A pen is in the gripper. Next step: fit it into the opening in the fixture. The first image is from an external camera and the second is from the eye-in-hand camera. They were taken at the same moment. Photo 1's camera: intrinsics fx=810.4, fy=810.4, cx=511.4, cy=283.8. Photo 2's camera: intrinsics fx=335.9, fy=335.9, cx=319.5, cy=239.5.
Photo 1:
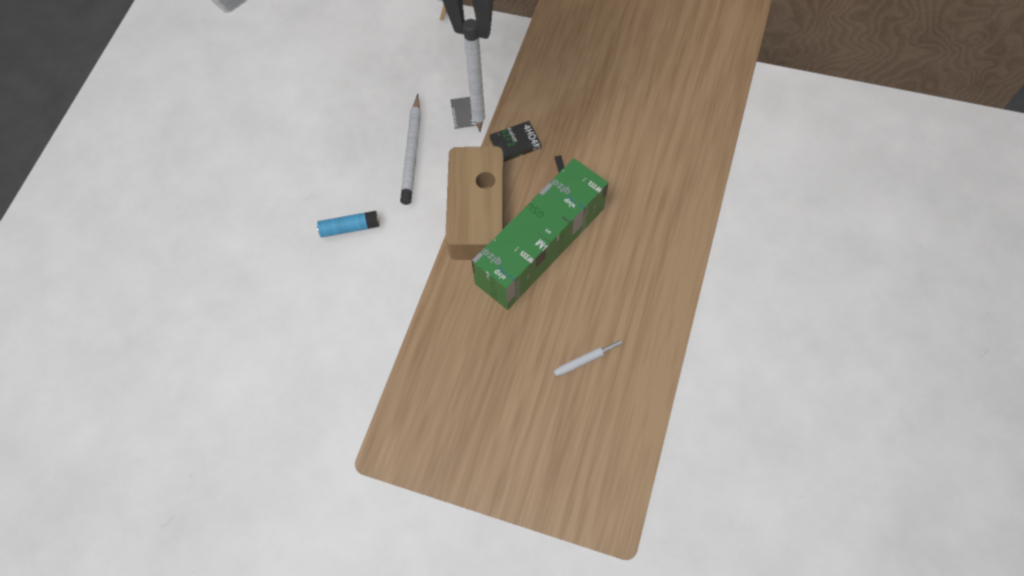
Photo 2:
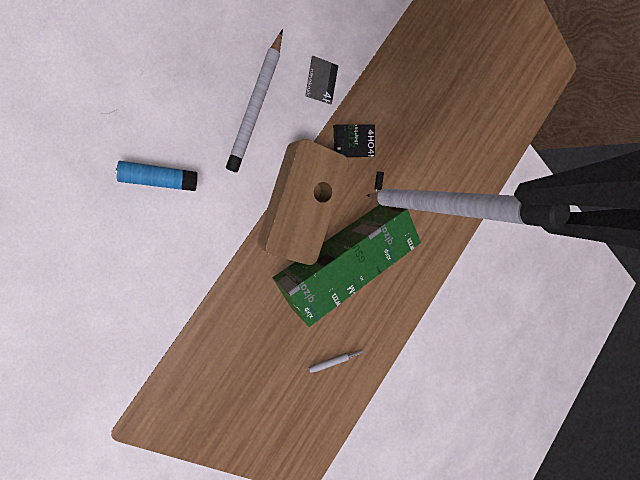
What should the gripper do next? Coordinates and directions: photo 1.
It's lined up and straight, so guide it straight in.
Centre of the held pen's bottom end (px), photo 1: [480, 131]
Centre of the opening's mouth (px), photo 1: [485, 180]
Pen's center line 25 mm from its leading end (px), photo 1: [478, 111]
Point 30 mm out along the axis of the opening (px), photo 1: [483, 160]
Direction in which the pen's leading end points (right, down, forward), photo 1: [0.02, 0.42, 0.91]
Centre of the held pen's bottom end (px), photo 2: [367, 195]
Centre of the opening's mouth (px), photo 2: [323, 192]
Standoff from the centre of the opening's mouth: 66.7 mm
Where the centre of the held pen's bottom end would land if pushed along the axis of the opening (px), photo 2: [322, 191]
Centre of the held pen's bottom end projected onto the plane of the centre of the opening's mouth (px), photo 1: [484, 179]
